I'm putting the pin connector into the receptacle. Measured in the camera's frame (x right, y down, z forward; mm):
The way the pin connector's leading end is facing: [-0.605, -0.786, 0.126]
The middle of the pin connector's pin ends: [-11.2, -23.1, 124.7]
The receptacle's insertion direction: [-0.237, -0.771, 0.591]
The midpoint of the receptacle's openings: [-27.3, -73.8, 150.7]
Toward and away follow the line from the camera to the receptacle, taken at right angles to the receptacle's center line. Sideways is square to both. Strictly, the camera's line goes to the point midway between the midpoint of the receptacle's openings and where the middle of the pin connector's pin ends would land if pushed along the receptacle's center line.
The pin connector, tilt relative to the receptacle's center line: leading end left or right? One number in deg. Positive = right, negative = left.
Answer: -22
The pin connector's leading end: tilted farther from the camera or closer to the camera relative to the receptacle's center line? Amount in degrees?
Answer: 28° closer
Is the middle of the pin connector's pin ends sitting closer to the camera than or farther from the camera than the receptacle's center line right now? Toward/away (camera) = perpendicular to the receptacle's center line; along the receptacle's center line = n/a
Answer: Farther
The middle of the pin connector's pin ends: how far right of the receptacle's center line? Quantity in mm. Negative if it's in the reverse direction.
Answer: 1.0
